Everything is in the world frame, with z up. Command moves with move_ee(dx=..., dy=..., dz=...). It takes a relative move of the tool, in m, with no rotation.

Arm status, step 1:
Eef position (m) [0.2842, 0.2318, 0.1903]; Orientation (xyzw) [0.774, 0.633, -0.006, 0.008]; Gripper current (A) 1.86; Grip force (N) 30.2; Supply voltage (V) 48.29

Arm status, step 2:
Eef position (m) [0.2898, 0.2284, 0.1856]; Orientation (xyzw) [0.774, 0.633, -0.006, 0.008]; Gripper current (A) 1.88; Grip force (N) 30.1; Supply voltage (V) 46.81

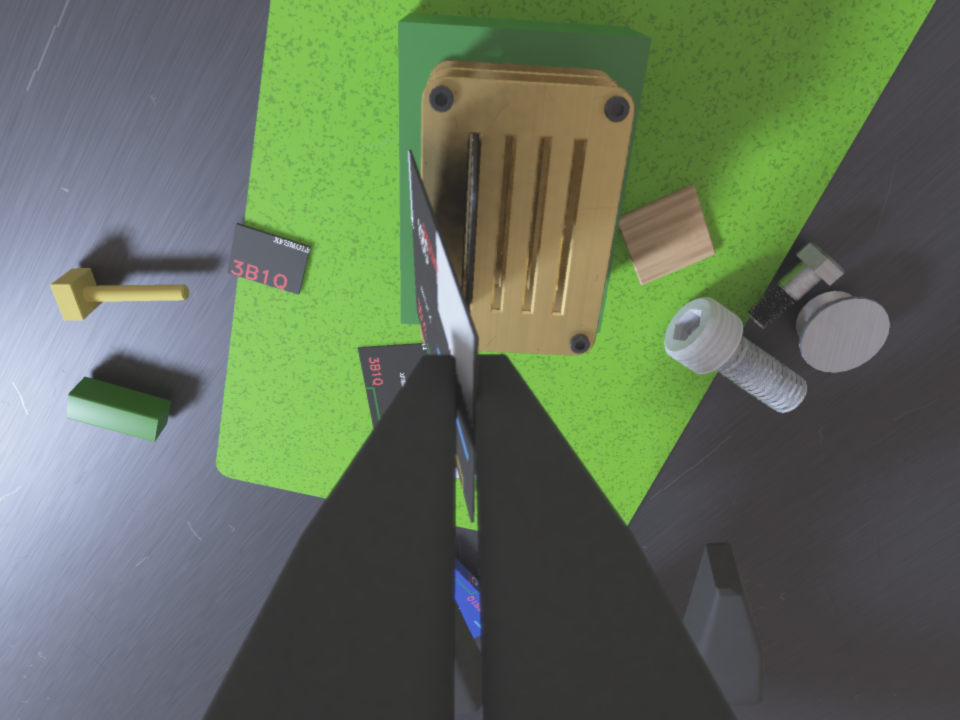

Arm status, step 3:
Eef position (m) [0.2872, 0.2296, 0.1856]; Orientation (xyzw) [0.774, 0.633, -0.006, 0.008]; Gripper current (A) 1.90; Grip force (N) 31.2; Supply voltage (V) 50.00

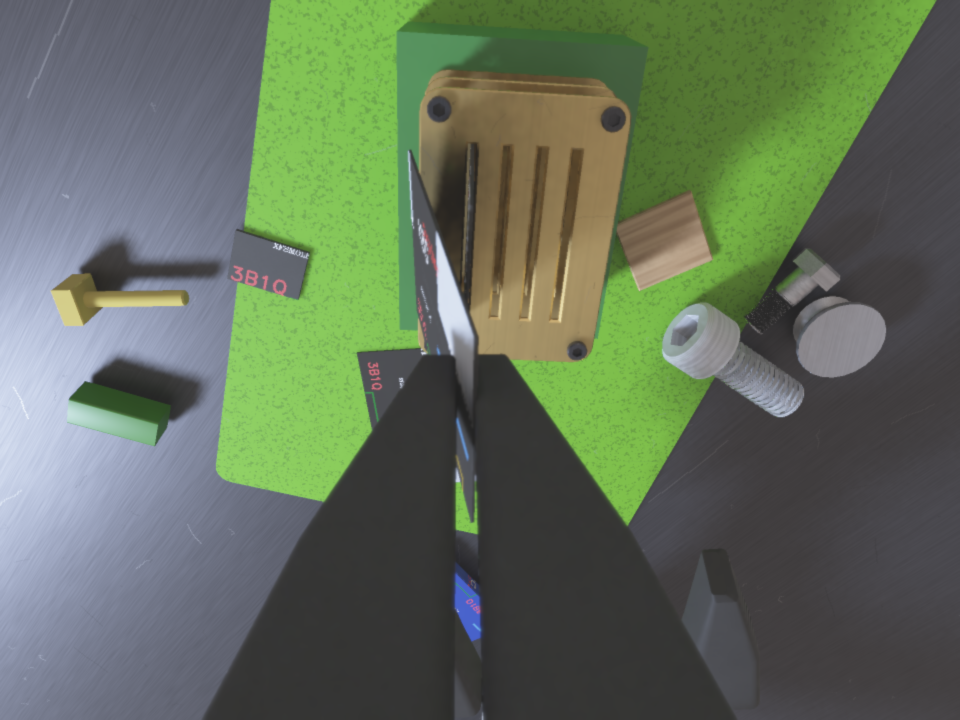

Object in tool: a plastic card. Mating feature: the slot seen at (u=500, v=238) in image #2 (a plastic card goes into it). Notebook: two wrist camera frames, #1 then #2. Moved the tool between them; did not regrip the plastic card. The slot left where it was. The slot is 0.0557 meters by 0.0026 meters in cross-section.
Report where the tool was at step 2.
[0.2898, 0.2284, 0.1856]
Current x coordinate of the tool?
0.2872
